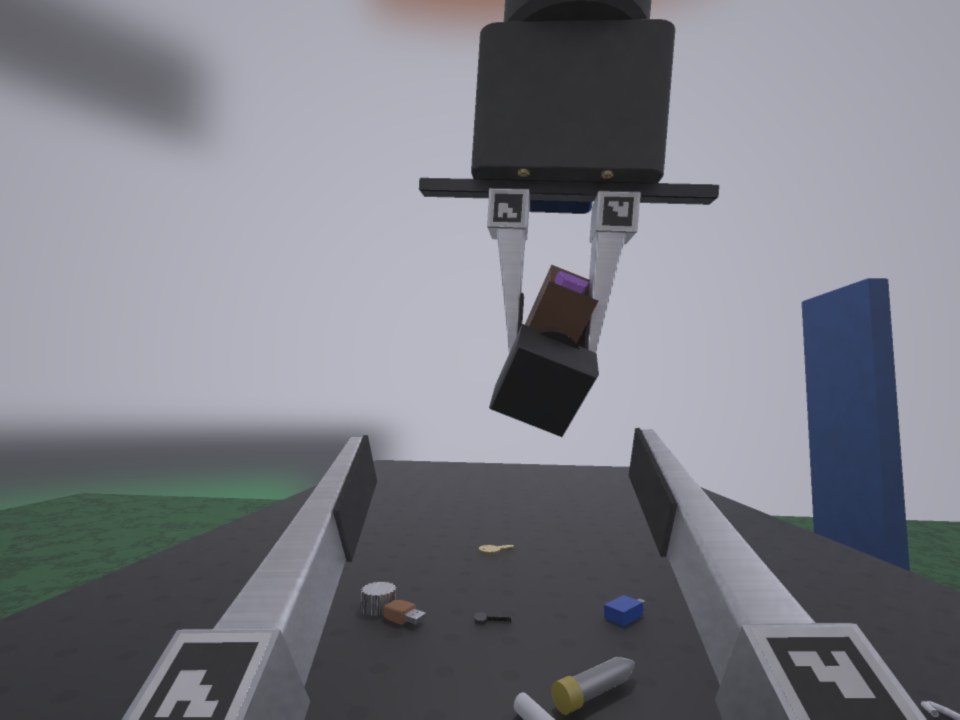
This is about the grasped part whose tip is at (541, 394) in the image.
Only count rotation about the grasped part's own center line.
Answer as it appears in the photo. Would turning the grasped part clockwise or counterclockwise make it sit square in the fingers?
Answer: counterclockwise

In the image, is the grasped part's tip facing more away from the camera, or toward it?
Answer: toward
